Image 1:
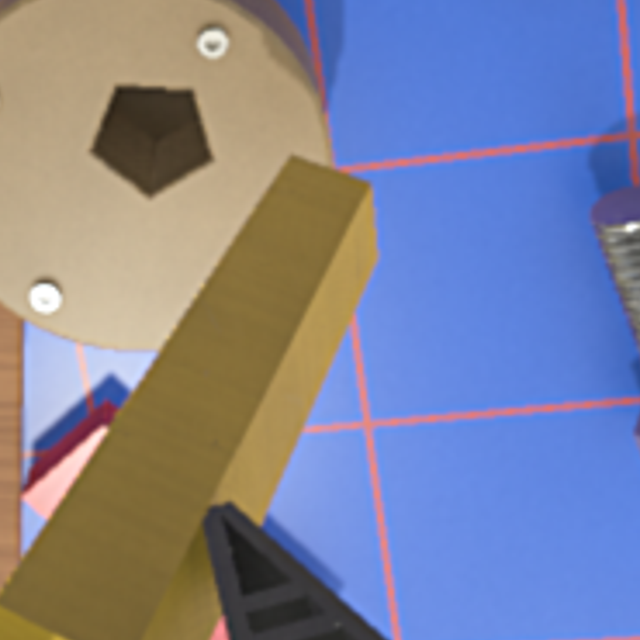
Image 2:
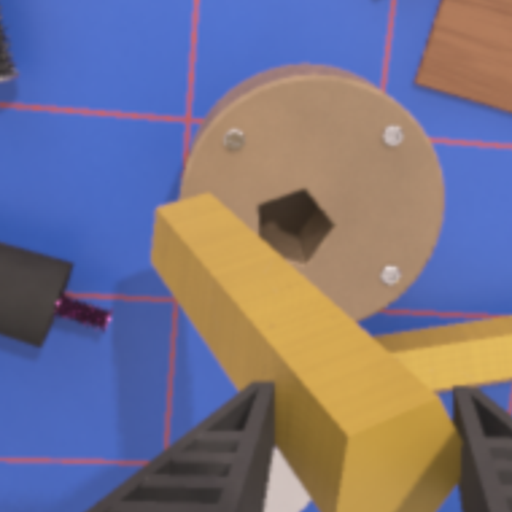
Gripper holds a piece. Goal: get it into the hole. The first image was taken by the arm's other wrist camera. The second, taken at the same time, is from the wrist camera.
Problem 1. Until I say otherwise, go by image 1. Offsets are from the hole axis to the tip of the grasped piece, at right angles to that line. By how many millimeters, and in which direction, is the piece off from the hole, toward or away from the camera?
2.0 mm away from the camera
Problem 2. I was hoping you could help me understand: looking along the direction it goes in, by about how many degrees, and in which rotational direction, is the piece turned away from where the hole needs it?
8.8° clockwise
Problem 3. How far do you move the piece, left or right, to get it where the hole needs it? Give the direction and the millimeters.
28.0 mm left
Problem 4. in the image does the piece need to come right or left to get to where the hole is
left
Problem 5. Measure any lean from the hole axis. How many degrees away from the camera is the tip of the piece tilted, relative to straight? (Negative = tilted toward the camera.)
-3.3°
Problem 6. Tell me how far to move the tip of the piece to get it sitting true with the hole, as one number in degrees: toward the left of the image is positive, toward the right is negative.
18.2°
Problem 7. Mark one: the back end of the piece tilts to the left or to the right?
left
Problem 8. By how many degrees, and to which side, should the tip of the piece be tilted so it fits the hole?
18.2° to the left
